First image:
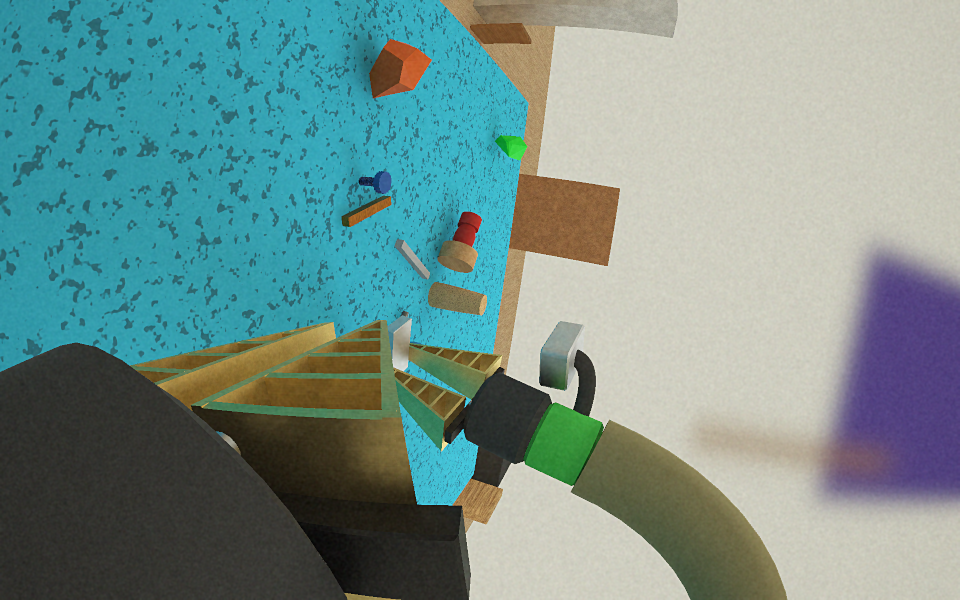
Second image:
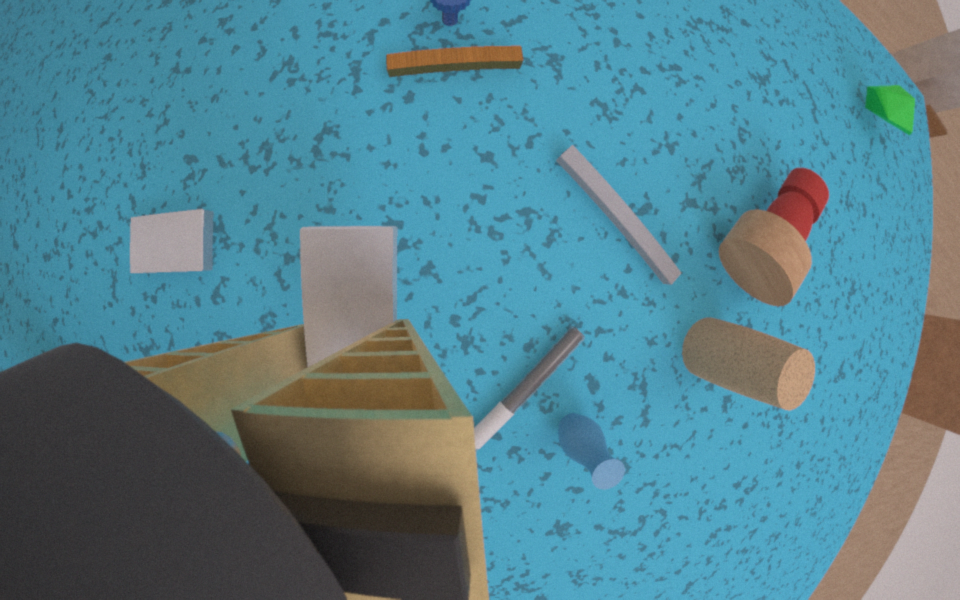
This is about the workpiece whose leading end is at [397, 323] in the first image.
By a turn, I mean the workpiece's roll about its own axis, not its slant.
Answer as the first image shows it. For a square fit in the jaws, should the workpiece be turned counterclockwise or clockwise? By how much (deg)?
clockwise, 7 deg
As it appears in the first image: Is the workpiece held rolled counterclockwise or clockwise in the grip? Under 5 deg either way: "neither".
counterclockwise
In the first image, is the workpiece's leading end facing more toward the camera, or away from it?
toward
